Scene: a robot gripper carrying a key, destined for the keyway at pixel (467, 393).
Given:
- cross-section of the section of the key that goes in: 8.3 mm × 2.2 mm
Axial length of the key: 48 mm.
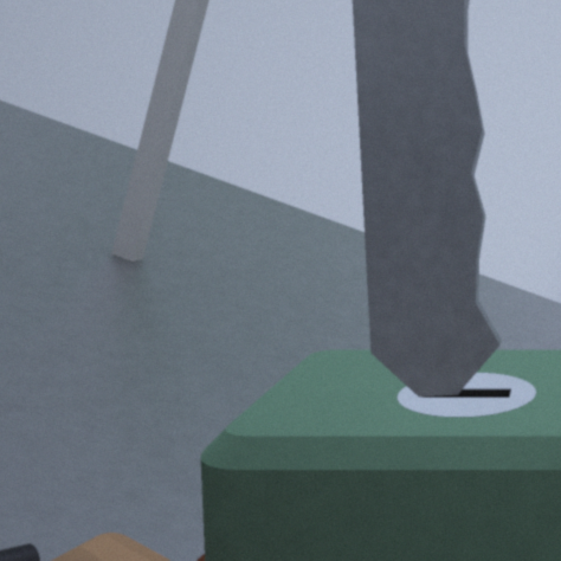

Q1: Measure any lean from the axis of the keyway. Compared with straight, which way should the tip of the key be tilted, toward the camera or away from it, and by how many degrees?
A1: Away from the camera, 7°
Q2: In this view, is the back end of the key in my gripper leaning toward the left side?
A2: Yes
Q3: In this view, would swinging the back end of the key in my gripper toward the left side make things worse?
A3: Yes
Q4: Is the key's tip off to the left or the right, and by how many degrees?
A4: The right, 2°
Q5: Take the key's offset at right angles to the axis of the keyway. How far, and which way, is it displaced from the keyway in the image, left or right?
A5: 2.2 mm left
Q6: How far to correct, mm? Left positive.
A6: -2.2 mm
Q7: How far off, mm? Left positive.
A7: 2.2 mm
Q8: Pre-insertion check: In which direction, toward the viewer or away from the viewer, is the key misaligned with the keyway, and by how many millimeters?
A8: Toward the viewer, 30.5 mm
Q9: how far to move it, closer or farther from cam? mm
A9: farther, 30.5 mm
